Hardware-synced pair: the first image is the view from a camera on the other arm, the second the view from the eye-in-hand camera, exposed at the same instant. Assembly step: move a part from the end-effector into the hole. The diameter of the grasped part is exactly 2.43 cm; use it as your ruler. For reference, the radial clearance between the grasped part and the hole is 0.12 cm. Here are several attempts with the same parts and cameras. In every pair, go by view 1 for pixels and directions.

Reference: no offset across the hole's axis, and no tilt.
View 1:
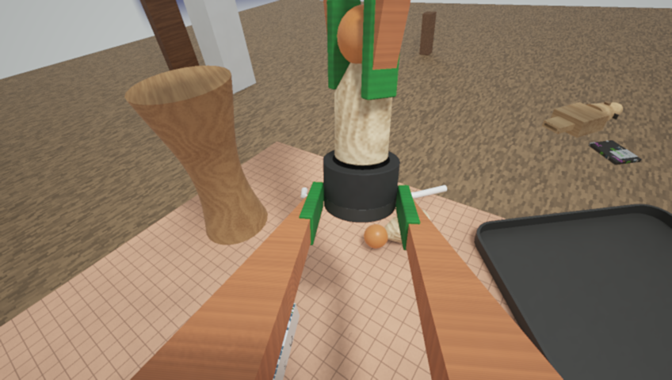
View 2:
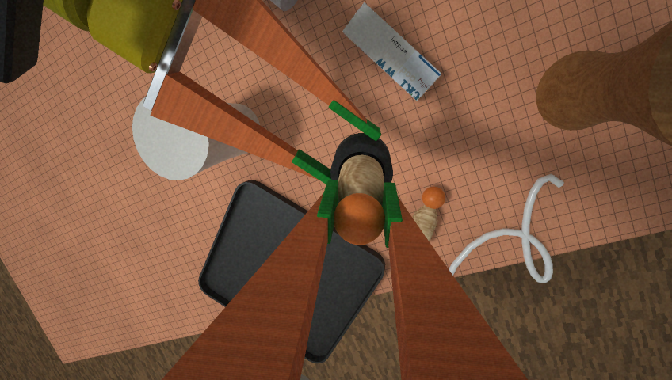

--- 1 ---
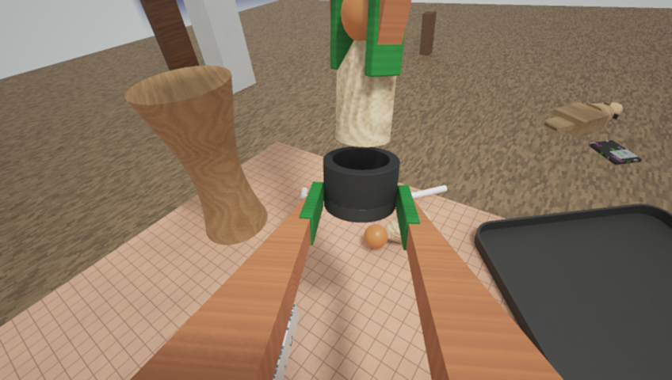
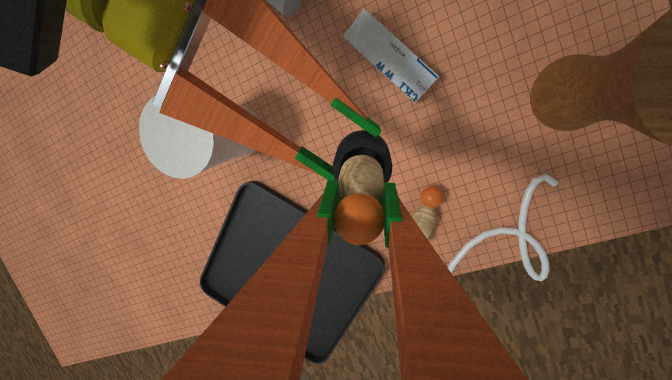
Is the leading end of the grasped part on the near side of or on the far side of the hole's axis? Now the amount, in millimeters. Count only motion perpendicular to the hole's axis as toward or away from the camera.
0.1 mm to the near side

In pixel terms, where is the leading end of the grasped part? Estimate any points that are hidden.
[362, 138]

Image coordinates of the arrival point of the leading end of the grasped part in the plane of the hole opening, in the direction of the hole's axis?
[361, 158]

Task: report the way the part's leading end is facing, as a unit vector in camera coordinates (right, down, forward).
[-0.02, 0.89, 0.45]

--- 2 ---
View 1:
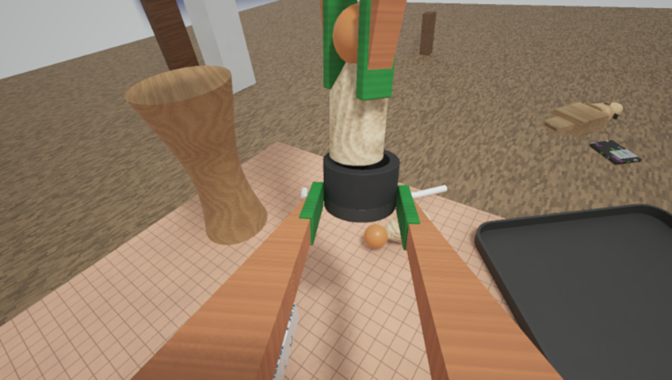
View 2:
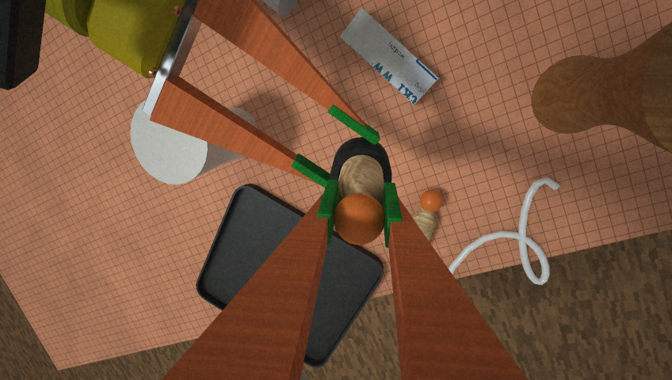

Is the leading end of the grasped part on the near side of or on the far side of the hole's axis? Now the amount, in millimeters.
1.2 mm to the near side

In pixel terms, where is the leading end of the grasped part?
[356, 155]

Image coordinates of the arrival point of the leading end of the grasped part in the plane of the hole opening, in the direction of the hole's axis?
[356, 159]

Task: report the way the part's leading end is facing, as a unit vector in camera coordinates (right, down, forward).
[-0.01, 0.89, 0.46]

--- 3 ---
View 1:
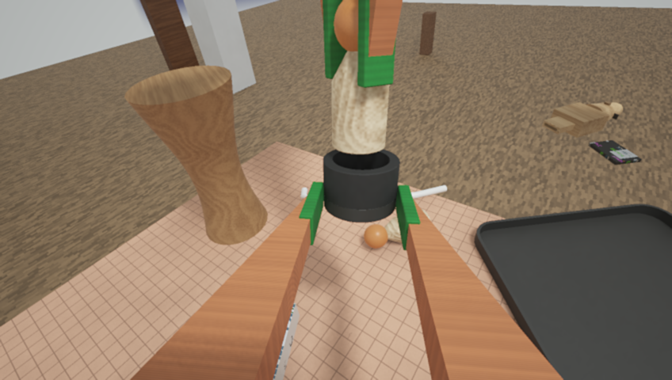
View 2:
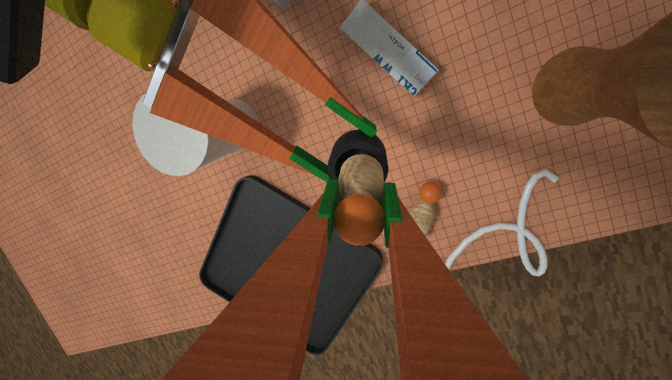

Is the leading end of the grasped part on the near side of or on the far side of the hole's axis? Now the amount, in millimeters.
2.0 mm to the far side

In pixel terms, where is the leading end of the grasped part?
[358, 145]

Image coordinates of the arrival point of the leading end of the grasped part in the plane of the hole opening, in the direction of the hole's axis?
[358, 156]

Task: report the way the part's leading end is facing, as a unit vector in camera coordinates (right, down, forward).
[0.01, 0.89, 0.46]
